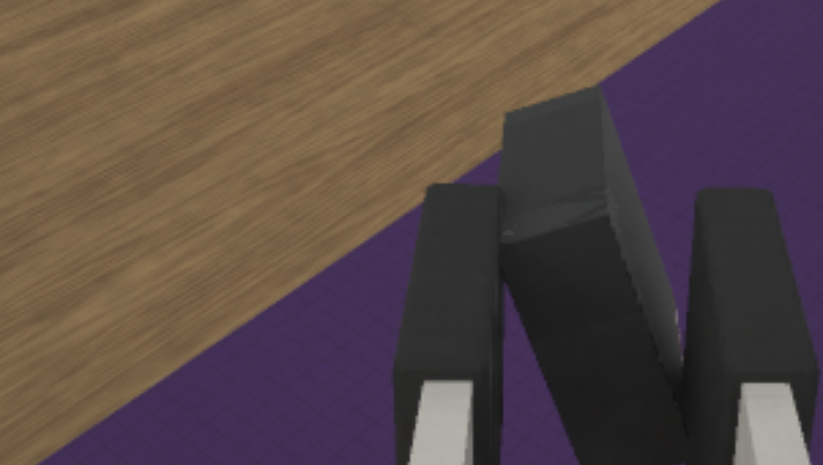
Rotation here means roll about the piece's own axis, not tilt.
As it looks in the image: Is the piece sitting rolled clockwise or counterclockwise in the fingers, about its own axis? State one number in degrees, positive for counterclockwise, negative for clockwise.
20

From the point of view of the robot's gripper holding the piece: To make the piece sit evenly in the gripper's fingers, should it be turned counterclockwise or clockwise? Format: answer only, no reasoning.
clockwise

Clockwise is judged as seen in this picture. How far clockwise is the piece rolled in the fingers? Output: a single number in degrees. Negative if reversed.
-20

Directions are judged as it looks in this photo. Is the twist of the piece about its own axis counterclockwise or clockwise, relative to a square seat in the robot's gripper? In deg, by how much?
20° counterclockwise
